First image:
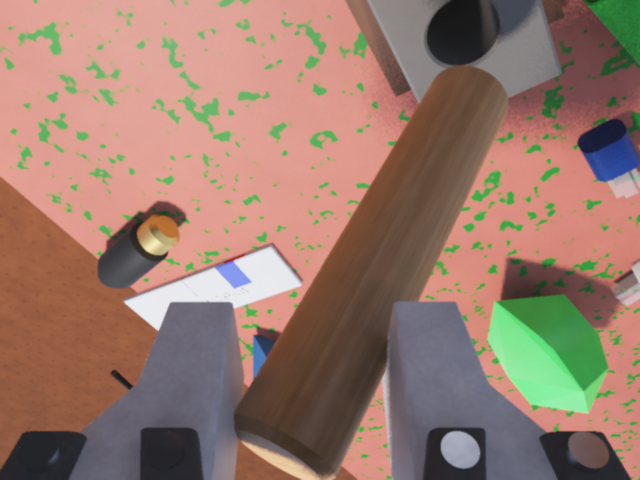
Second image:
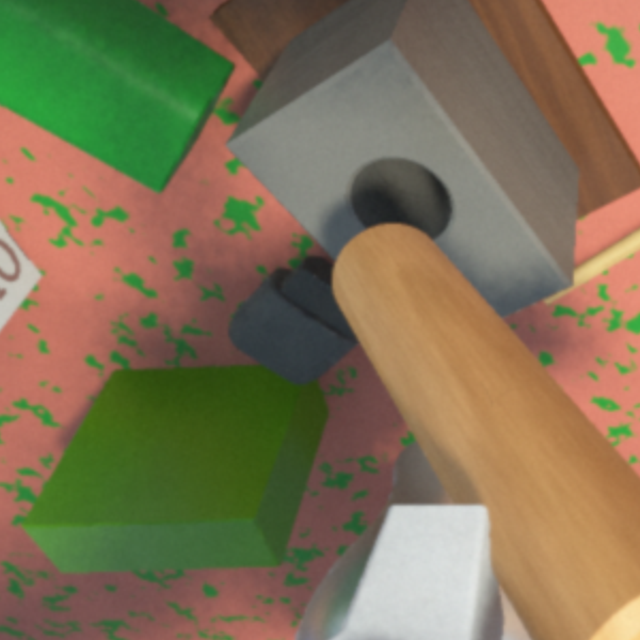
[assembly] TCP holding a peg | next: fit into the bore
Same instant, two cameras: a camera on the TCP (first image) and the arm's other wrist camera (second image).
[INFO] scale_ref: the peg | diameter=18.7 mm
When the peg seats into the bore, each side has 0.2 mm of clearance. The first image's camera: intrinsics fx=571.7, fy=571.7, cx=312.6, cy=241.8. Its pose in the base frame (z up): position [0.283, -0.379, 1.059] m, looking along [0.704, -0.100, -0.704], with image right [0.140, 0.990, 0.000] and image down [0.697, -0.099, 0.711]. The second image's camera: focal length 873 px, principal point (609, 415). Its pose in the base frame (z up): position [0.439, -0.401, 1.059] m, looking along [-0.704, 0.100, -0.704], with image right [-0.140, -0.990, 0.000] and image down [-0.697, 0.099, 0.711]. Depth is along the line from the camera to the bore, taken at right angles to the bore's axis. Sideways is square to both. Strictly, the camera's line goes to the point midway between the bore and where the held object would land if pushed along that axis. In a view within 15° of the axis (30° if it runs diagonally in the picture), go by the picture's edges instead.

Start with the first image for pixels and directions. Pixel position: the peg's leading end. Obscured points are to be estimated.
(470, 95)

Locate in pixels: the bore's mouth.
(463, 33)

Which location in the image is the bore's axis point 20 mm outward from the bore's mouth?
(479, 71)

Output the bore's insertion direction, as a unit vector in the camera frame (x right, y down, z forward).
[0.00, -0.71, 0.70]

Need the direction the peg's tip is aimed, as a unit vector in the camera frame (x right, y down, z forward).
[0.46, -0.74, 0.50]

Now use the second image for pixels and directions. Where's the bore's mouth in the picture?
(400, 206)

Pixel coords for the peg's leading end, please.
(387, 274)

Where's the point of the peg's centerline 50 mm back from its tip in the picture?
(498, 429)

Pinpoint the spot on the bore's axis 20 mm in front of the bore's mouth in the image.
(381, 269)

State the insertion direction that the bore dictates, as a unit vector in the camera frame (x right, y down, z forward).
[0.00, -0.71, 0.70]

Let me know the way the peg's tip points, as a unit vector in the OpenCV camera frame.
[-0.46, -0.50, 0.73]

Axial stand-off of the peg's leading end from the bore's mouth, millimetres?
25.7 mm

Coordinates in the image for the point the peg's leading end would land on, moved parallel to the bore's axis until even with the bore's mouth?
(412, 192)

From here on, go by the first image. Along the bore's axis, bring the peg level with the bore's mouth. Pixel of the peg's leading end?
(451, 44)

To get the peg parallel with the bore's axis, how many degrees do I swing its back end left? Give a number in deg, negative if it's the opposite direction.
-29

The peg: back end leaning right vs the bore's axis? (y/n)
No

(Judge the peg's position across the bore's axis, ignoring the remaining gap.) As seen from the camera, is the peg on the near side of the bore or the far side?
far

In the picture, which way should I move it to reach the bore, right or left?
right

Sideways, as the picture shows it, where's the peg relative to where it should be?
Too far left

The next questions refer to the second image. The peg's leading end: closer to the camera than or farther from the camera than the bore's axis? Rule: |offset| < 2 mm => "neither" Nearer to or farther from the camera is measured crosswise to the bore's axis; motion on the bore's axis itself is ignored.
Closer

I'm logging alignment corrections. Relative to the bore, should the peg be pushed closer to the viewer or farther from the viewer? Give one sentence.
It should be pushed farther from the viewer.
